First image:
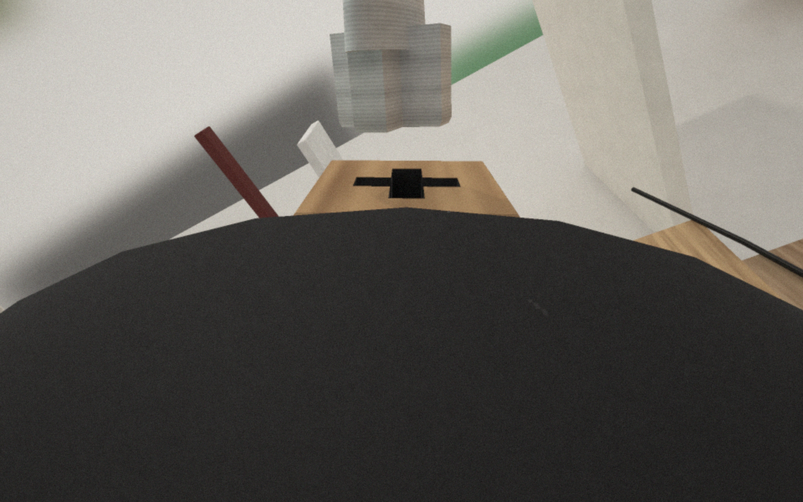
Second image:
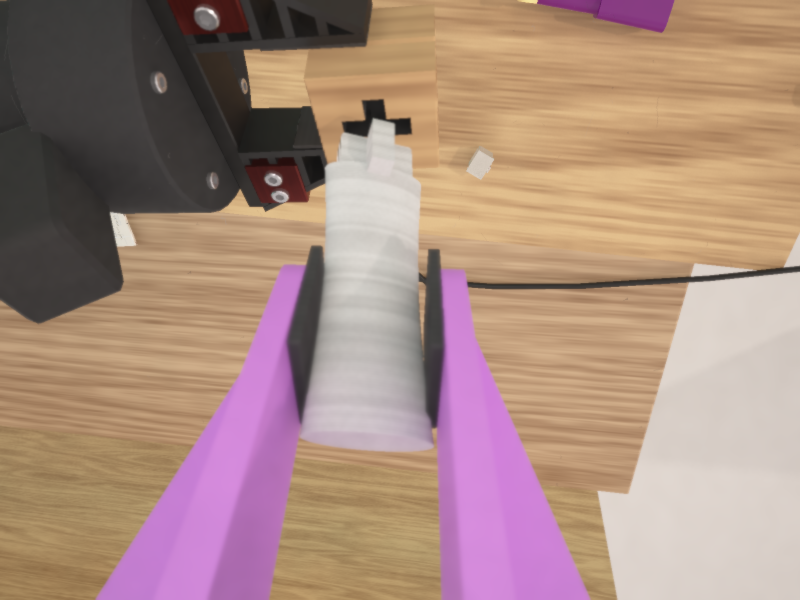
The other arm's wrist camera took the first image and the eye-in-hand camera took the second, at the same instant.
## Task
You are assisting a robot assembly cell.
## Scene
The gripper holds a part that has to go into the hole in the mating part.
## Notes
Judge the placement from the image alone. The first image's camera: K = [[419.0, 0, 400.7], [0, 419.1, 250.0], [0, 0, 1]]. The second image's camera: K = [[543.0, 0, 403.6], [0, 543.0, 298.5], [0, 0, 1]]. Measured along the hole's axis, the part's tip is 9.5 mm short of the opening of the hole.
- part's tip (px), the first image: [394, 125]
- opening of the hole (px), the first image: [406, 181]
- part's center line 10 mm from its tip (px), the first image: [390, 57]
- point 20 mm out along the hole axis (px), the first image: [407, 53]
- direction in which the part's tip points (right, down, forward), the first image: [0.05, 0.92, 0.39]
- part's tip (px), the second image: [374, 147]
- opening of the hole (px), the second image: [377, 128]
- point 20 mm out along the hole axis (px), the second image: [373, 185]
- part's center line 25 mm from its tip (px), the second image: [373, 222]
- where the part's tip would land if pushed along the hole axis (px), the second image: [376, 121]
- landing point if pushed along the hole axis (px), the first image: [394, 181]
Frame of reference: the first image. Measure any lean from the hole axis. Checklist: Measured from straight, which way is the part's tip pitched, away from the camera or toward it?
The tip is pitched 2.4° toward the camera.
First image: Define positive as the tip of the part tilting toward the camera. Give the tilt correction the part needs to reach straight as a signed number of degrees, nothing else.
-2.4
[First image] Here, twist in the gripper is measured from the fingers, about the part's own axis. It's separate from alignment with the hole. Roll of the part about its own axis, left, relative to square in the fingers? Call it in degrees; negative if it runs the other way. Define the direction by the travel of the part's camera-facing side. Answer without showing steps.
+15.8
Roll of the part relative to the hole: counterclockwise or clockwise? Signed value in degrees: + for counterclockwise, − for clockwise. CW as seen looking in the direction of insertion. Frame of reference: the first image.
-21.6
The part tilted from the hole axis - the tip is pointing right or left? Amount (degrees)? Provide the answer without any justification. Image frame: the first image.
3.2° right
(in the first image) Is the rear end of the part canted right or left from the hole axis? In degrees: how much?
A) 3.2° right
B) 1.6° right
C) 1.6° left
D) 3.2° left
D
